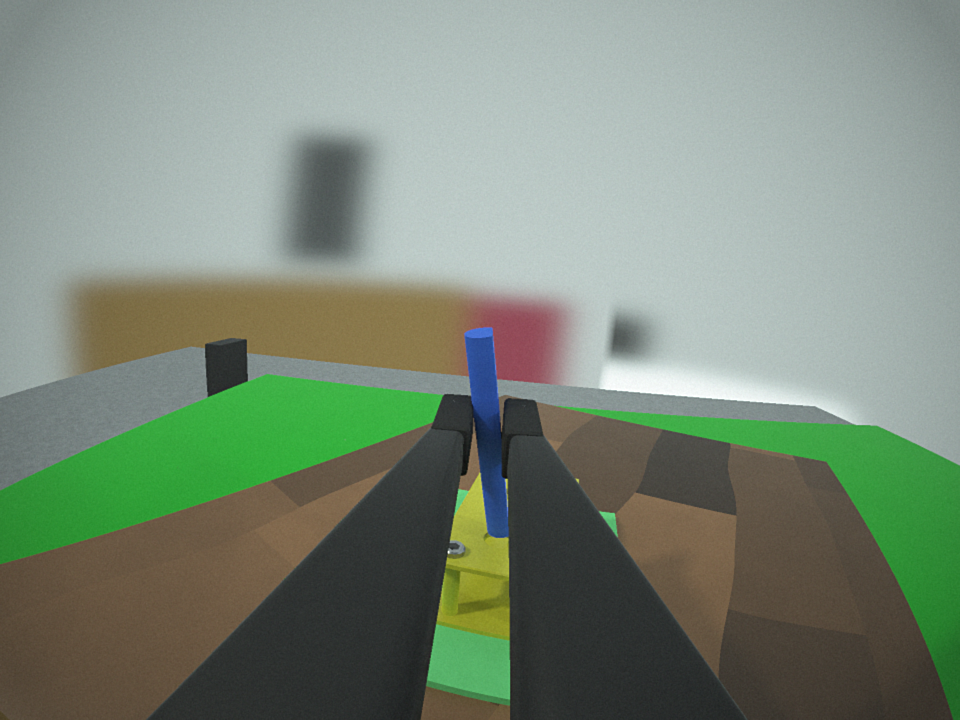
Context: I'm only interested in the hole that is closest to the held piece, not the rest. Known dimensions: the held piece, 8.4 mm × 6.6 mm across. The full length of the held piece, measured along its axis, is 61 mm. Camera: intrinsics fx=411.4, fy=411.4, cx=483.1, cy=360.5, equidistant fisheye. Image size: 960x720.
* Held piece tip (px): (501, 528)
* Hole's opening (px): (499, 538)
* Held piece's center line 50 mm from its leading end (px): (486, 375)
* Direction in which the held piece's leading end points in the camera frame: [0.09, 0.94, 0.34]
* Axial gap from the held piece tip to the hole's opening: 3 mm
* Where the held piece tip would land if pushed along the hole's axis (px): (500, 535)

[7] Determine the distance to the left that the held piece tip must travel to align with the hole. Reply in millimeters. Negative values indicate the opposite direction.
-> 0

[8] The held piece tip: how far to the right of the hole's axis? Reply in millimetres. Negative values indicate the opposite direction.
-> 0

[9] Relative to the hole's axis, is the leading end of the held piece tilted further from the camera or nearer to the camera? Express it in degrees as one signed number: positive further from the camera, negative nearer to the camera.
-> 11

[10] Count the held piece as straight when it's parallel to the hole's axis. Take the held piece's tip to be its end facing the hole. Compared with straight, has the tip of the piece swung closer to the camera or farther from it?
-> farther

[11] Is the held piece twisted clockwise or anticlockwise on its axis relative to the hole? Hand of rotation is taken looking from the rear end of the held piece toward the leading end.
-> Anticlockwise

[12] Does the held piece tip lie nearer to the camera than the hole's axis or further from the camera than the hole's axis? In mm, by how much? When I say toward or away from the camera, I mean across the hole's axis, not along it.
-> Further, 2 mm
